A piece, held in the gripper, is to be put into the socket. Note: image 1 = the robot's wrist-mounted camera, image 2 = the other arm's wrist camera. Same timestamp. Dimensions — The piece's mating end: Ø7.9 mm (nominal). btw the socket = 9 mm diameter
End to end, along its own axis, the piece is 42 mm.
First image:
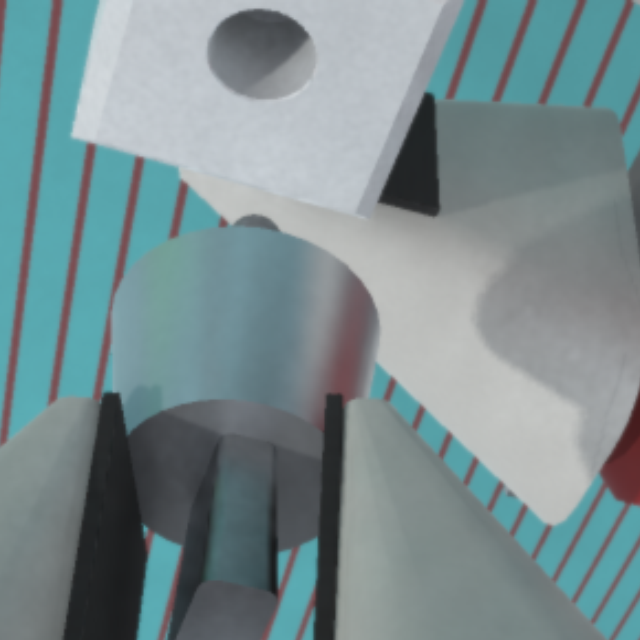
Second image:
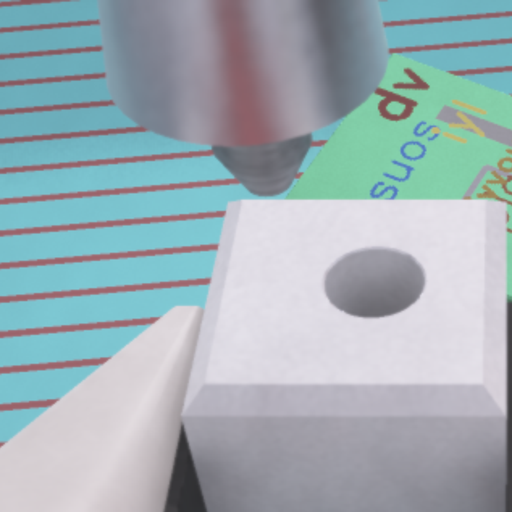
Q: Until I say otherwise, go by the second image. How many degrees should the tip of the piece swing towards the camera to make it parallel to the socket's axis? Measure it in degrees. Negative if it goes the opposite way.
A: 0
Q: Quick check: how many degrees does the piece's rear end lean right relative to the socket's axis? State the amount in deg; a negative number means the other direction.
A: 0
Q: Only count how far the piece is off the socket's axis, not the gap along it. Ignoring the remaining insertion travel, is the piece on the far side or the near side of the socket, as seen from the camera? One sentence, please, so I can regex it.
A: It is on the near side.
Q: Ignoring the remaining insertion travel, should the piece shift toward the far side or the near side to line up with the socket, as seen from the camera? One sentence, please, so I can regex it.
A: It should shift toward the far side.
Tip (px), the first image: [255, 232]
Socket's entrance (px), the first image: [262, 56]
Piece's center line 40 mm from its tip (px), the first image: [219, 619]
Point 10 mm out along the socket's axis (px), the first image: [255, 131]
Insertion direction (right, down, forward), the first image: [-0.01, -0.76, 0.65]
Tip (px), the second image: [268, 181]
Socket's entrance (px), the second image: [374, 281]
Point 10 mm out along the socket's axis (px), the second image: [365, 194]
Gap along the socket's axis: 13 mm
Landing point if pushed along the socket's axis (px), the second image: [288, 299]
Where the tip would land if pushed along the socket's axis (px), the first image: [265, 132]
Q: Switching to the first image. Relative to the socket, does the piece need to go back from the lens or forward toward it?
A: Forward toward the lens, 8 mm.
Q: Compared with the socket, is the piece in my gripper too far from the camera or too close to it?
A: It's too far from the camera.
